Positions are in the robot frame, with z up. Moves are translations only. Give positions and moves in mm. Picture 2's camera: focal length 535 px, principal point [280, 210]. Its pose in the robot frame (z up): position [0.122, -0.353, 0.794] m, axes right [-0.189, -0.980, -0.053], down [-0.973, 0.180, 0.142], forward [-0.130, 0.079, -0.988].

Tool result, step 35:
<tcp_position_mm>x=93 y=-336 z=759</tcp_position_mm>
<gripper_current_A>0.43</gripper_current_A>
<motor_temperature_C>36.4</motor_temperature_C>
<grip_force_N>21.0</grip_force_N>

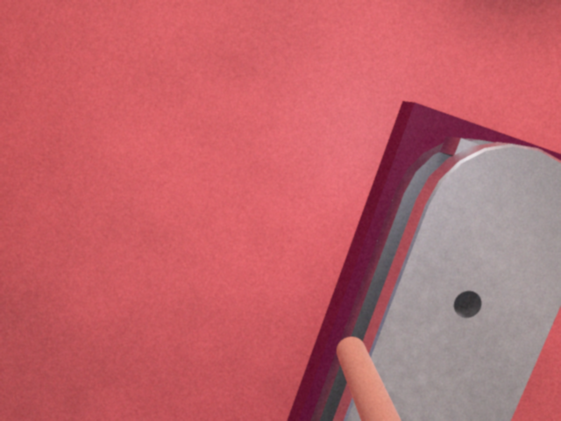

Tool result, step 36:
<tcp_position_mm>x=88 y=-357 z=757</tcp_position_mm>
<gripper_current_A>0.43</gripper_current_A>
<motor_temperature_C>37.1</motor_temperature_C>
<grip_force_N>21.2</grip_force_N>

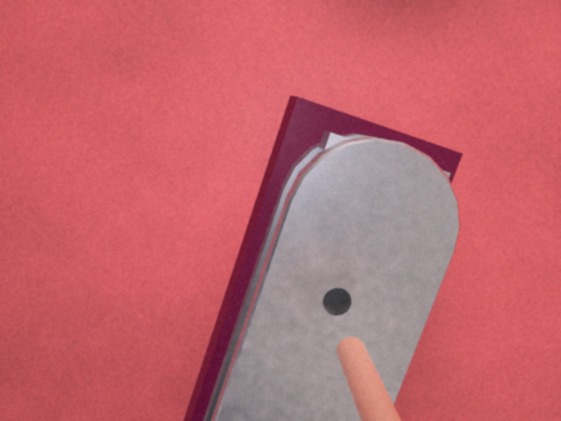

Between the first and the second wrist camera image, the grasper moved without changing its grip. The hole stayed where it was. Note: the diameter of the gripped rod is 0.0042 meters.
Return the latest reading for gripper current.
0.43 A
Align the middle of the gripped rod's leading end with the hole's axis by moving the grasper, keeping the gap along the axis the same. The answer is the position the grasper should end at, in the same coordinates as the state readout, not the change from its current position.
x=91 y=-357 z=757
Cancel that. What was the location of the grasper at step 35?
x=93 y=-336 z=759
